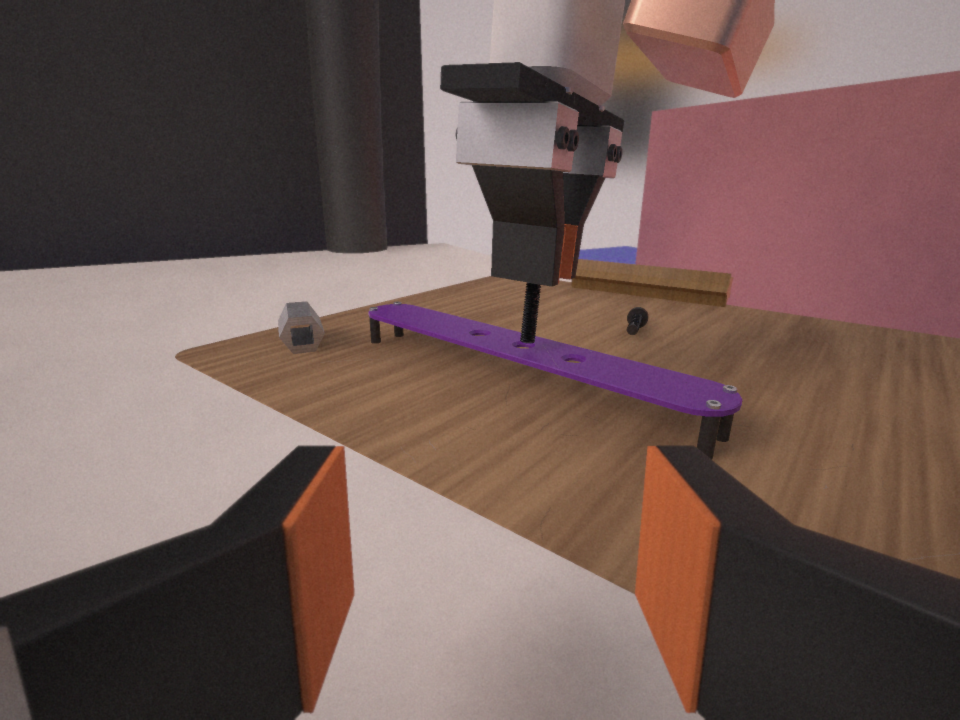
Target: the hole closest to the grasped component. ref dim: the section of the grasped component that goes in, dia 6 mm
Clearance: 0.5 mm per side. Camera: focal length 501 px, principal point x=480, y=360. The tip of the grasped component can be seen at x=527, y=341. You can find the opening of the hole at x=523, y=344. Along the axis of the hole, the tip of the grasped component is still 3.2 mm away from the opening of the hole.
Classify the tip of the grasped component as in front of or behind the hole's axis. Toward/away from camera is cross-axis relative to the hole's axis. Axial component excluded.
in front
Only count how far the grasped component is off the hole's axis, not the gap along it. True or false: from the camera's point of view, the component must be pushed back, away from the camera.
True
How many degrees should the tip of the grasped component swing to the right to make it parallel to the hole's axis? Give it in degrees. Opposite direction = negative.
3.8
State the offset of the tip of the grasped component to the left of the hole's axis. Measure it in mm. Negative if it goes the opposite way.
-1.5
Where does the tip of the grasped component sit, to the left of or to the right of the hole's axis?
right
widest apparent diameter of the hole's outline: 17 px
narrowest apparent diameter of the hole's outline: 5 px
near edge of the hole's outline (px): x=523, y=347
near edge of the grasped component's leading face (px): x=527, y=343
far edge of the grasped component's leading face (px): x=527, y=339
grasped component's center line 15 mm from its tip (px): x=531, y=303
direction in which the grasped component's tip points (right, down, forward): [-0.07, 0.94, 0.34]
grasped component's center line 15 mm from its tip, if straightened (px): x=528, y=303
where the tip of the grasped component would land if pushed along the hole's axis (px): x=527, y=349
